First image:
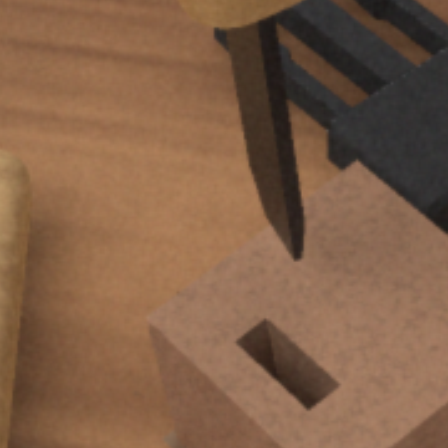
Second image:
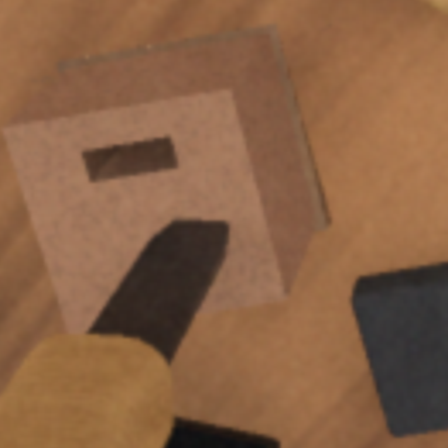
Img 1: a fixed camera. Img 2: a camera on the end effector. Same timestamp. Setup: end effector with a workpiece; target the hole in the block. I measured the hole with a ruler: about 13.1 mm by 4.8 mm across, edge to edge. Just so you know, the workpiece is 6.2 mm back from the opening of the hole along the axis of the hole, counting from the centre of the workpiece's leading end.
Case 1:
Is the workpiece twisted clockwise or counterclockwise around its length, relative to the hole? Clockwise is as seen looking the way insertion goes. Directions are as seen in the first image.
Clockwise
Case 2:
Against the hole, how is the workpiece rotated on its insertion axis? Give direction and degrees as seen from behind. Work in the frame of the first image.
Clockwise 14°
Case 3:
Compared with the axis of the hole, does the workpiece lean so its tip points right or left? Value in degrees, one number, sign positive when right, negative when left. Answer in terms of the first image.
0
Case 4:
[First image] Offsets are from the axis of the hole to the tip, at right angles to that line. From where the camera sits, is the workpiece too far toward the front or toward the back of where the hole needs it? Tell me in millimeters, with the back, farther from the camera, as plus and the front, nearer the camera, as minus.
+13.0 mm
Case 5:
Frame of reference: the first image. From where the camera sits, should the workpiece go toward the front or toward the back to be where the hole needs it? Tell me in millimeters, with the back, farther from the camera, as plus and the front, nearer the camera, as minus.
-13.0 mm
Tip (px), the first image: (284, 237)
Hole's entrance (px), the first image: (287, 363)
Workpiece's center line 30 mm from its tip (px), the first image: (255, 61)
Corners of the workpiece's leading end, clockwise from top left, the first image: (265, 216), (273, 213), (302, 258), (294, 262)
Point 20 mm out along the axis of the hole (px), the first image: (268, 258)
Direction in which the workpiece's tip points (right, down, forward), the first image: [0.13, 0.53, 0.84]
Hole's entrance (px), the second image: (130, 159)
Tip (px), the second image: (203, 223)
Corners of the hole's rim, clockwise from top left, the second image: (80, 151), (170, 135), (179, 167), (90, 182)
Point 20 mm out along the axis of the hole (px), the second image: (83, 218)
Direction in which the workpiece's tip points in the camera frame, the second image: [0.00, -0.32, 0.95]
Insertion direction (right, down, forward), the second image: [0.00, -0.32, 0.95]
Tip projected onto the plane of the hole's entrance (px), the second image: (213, 204)
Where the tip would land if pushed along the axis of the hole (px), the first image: (289, 269)
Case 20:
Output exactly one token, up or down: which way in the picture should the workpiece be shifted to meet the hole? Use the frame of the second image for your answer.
up
